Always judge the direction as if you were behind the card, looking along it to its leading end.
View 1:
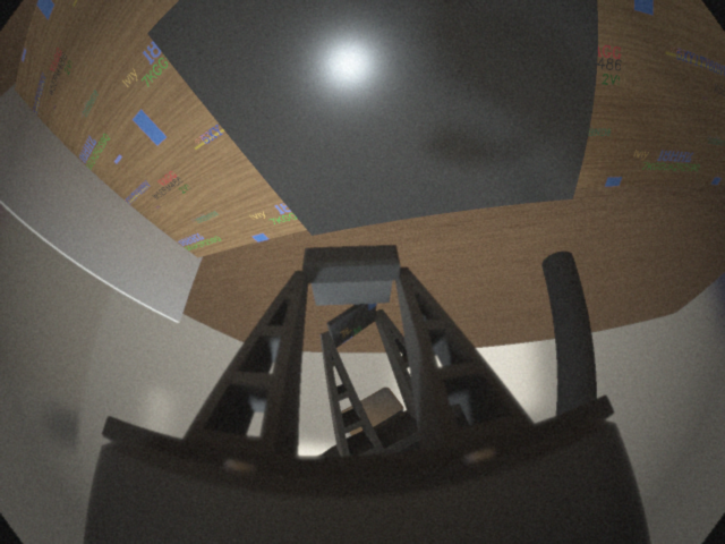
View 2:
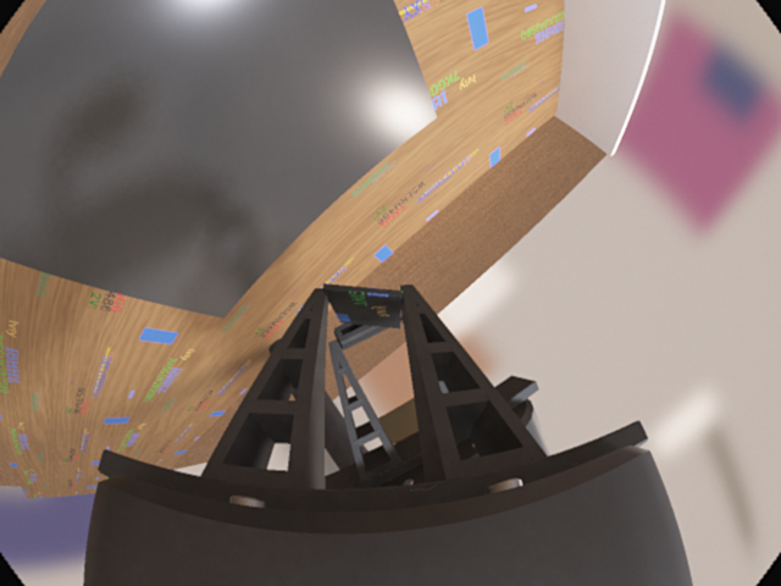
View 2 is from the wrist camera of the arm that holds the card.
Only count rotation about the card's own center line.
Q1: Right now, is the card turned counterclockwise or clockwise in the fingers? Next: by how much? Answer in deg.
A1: clockwise, 10°
